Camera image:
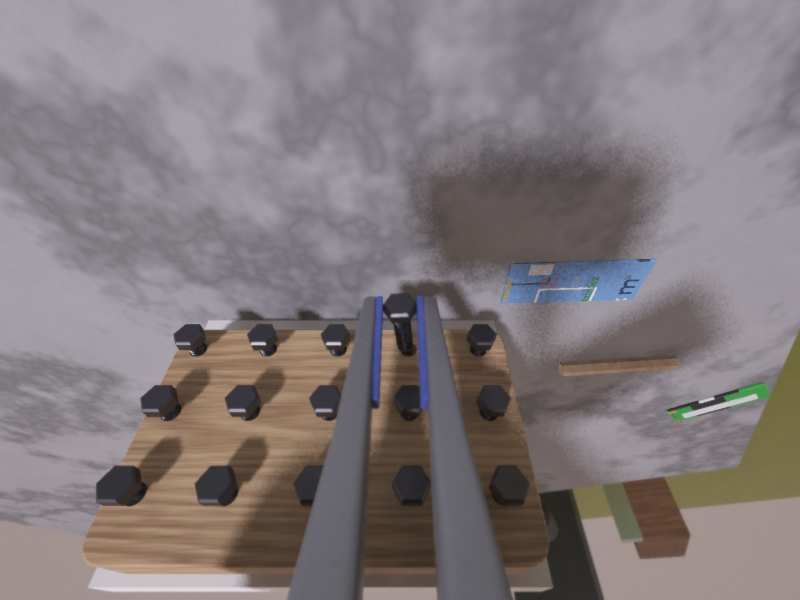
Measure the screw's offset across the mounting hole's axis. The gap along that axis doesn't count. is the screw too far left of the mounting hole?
yes
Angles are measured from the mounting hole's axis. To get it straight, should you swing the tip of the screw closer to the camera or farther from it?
closer
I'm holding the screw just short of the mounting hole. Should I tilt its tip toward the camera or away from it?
Toward the camera.
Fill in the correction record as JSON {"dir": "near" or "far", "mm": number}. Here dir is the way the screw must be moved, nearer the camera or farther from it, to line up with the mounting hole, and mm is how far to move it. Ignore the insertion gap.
{"dir": "far", "mm": 3}
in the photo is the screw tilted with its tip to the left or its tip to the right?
right
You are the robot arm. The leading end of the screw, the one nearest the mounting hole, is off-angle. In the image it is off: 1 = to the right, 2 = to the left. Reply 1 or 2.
1
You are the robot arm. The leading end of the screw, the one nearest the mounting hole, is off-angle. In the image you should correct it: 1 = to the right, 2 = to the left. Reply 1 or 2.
2
